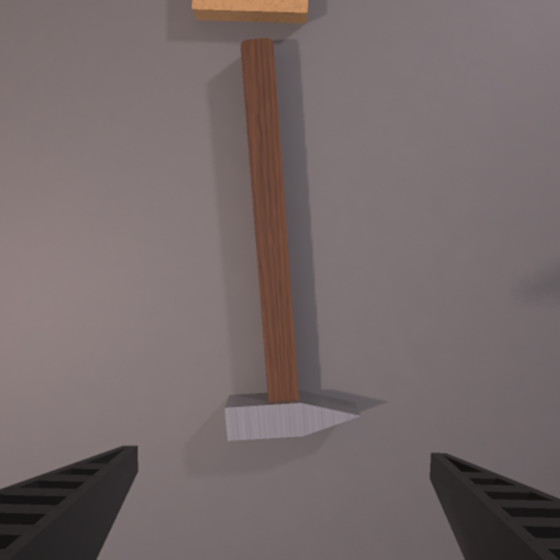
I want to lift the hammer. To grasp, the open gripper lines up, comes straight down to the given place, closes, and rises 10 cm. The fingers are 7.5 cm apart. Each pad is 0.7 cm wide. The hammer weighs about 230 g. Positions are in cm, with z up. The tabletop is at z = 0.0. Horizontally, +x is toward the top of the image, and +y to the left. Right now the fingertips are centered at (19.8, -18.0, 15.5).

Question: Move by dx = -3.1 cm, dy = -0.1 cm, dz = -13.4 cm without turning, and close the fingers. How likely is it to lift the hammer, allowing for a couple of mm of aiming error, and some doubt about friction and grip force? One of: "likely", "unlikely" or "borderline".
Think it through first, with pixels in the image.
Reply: Open fingertips: (222, 388) and (351, 391)
Their height above the table: 2.0 cm
Way in: clear.
Between the pads: nothing. They close 0.5 cm short of it.
Answer: unlikely
